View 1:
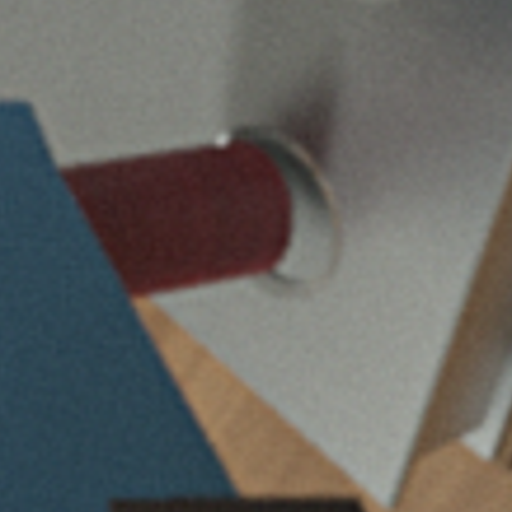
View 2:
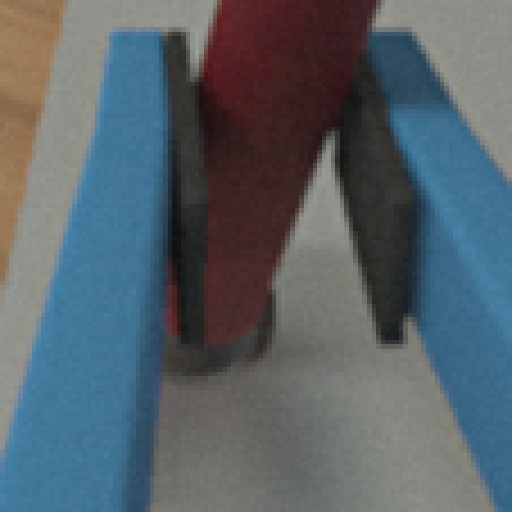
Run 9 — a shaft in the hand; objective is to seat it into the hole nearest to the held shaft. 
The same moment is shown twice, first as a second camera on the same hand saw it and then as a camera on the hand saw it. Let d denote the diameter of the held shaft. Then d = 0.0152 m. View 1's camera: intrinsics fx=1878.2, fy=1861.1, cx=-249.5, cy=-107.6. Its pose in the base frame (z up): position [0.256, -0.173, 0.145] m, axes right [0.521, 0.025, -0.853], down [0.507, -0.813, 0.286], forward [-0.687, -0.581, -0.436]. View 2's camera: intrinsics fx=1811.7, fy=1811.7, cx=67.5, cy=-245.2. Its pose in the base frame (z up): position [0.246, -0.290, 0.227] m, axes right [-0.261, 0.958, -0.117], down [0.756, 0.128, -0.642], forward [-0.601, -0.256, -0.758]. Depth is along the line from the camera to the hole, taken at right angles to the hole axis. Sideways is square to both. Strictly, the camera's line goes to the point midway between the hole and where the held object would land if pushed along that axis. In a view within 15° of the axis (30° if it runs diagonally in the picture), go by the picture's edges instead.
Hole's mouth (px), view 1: (270, 213)
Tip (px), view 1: (258, 204)
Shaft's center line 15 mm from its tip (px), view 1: (152, 223)
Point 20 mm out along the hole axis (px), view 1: (137, 262)
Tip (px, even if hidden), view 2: (201, 294)
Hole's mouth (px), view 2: (193, 305)
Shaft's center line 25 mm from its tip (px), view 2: (236, 187)
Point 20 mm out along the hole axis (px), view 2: (203, 235)
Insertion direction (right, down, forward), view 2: [0.00, 0.63, 0.78]
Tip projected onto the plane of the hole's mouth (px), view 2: (200, 297)
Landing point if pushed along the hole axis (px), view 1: (264, 202)

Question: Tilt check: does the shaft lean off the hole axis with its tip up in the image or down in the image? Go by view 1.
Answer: Down

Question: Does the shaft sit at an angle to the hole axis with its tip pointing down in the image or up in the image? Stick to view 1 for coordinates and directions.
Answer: Down

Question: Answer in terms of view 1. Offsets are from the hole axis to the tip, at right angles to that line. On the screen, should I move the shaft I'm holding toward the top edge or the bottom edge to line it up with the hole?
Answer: bottom

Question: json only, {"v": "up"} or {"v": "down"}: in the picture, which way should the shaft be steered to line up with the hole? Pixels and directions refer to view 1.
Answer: {"v": "down"}

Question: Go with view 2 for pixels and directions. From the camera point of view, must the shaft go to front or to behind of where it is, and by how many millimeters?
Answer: To front, 1.1 mm
